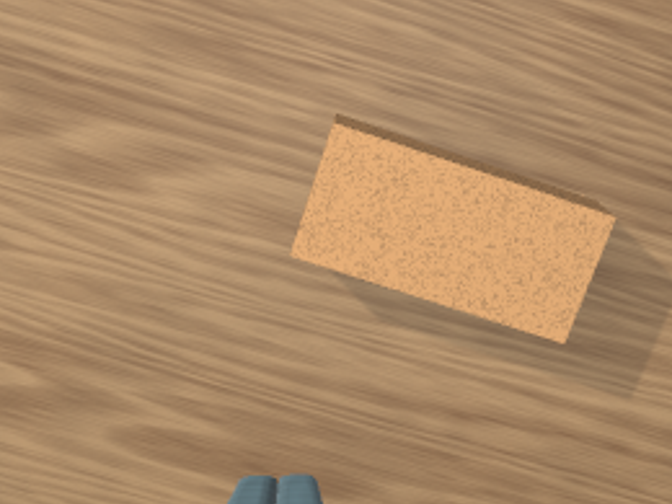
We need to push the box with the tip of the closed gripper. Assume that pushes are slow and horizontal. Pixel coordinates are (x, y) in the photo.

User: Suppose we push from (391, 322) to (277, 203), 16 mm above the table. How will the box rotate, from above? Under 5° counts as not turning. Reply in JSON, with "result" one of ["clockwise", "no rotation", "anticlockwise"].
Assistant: {"result": "clockwise"}
